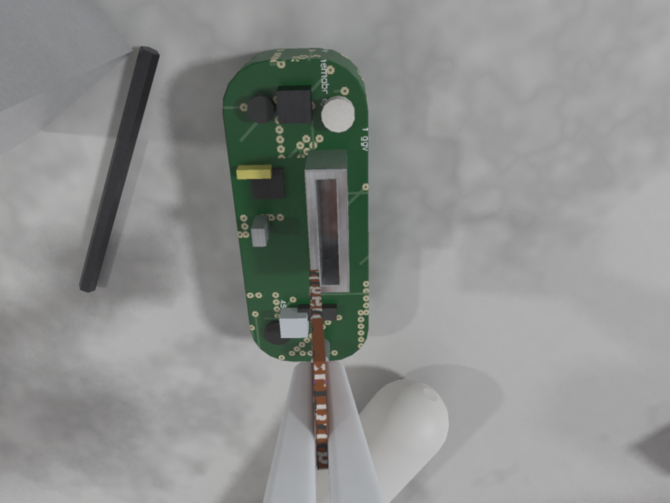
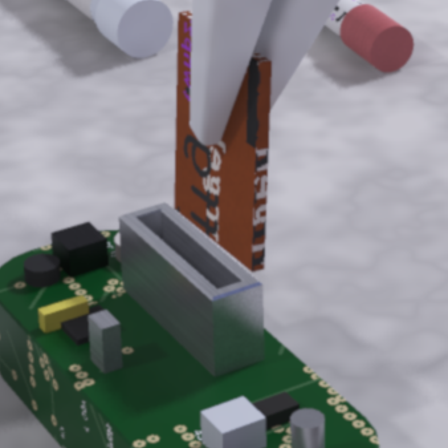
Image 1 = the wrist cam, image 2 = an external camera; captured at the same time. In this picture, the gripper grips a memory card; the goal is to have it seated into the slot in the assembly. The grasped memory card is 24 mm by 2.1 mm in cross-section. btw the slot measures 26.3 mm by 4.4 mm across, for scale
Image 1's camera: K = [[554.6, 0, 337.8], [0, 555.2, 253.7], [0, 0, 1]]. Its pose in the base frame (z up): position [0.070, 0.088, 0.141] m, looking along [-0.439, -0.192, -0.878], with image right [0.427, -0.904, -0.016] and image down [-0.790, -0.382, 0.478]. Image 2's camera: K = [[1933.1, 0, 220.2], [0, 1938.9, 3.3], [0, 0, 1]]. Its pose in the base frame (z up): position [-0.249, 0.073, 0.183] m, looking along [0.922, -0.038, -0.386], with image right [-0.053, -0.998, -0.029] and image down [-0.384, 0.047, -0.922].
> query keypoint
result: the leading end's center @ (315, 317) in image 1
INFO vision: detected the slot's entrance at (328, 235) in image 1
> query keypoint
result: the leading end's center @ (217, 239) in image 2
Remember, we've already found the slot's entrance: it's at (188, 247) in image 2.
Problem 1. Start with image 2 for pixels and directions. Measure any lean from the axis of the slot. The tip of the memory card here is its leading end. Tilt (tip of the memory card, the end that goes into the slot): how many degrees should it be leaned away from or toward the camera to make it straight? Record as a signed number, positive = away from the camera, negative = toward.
4°
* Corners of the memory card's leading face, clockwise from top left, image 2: (174, 209), (186, 207), (264, 270), (251, 273)
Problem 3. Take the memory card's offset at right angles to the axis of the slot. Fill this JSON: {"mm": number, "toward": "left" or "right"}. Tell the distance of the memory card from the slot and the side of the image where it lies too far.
{"mm": 4.6, "toward": "right"}
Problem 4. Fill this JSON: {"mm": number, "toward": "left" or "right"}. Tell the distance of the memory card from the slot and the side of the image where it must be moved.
{"mm": 4.6, "toward": "left"}
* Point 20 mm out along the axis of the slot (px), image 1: (324, 282)
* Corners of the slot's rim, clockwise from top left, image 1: (315, 180), (336, 179), (339, 285), (320, 285)
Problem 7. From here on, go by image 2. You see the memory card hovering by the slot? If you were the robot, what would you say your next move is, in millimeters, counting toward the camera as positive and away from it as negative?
-14.9 mm
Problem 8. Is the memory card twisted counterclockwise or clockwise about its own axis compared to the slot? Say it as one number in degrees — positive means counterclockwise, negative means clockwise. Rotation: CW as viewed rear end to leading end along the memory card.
-1
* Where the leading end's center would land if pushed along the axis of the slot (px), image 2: (219, 295)
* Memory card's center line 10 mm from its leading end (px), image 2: (219, 176)
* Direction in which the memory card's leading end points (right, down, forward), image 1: [-0.07, -0.44, 0.89]
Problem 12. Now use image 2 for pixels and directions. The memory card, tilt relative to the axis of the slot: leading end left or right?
Left
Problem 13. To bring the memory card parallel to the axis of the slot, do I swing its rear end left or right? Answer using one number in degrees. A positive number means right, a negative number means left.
-3
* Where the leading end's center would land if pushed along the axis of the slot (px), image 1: (317, 293)
